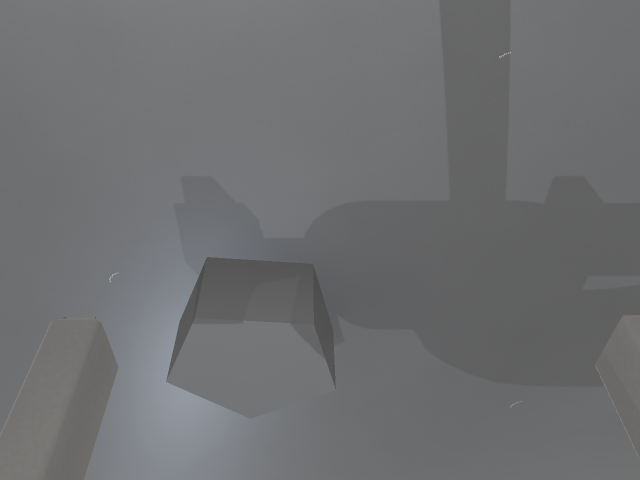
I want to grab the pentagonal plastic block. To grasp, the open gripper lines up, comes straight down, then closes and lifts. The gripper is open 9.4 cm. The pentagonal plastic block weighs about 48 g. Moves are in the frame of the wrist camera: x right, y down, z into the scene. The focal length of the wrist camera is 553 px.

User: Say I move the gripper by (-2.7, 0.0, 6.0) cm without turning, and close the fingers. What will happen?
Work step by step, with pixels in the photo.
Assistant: Open fingertips: (98, 301) and (412, 299)
Their height above the table: 1.9 cm
Way in: clear.
The fingers overlap it by 0.7 cm from their tips.
Width at the pads: 3.7 cm
Once gripped, the pads press on it about 20° from head-on.
Weight: about 48 g
Center of mass: (255, 337), 2.2 cm horizontally from the middle of where it's gripped
The pads can hold that.
Answer: It's held firmly, and lifts cleanly.
